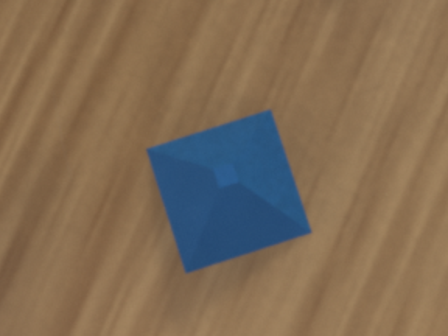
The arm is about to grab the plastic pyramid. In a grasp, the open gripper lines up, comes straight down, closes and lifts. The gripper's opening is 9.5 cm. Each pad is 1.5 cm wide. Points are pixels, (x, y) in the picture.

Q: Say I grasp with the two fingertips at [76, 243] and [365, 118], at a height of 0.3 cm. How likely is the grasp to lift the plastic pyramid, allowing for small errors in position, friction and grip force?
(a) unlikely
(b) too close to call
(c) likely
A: b
